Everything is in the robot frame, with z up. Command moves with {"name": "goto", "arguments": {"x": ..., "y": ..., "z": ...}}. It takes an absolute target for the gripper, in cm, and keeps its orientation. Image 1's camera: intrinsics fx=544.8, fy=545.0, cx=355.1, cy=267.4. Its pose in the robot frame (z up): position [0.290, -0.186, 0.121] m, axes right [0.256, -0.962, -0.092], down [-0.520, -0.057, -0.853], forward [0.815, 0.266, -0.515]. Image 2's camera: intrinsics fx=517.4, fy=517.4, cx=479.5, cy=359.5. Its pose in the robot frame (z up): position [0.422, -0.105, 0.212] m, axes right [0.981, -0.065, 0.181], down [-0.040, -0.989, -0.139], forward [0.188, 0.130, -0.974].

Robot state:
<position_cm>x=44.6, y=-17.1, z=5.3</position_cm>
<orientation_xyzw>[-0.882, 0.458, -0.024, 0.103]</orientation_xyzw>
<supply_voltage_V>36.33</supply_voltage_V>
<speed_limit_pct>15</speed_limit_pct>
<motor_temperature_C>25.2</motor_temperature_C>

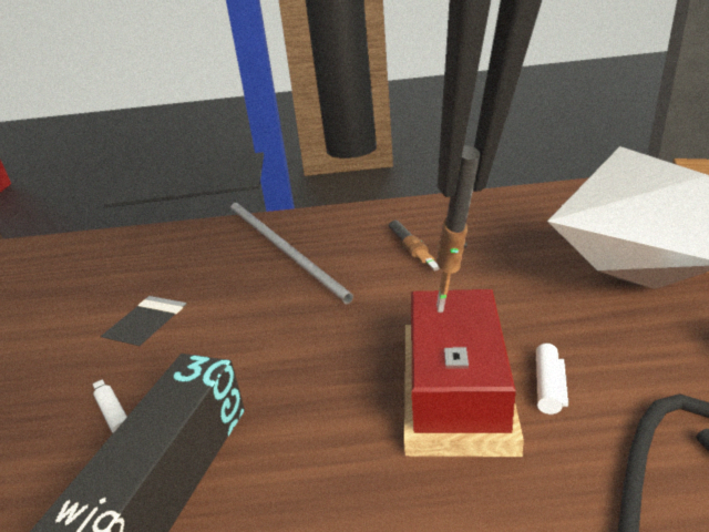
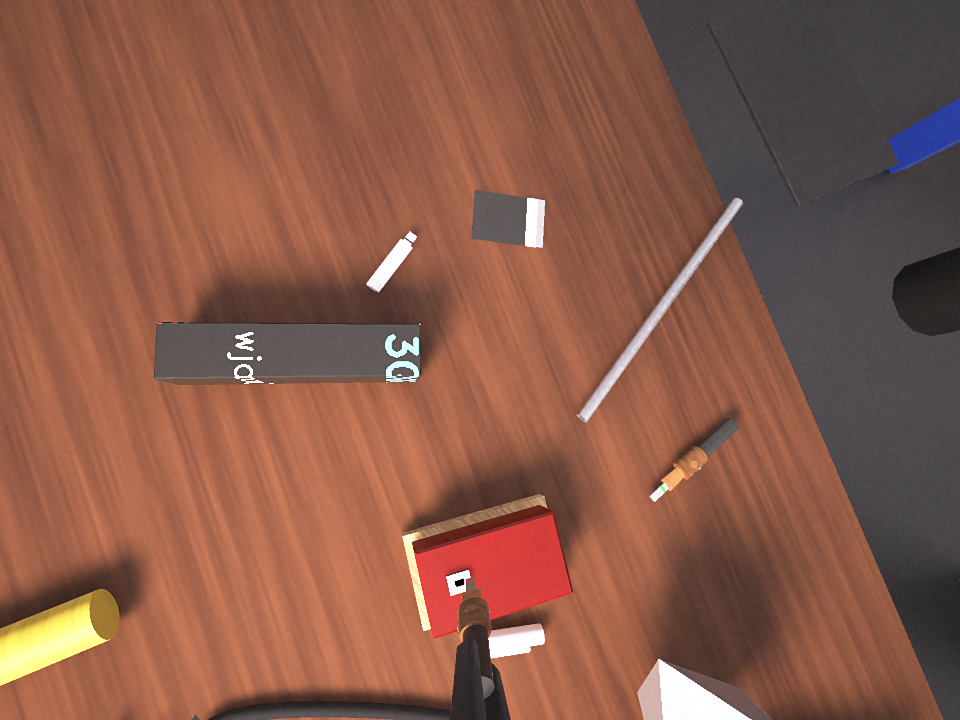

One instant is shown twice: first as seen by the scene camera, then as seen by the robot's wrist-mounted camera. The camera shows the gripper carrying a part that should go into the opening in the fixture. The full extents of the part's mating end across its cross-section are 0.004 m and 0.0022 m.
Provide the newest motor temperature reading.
25.2 C
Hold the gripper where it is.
{"name": "goto", "arguments": {"x": 44.6, "y": -17.1, "z": 5.3}}
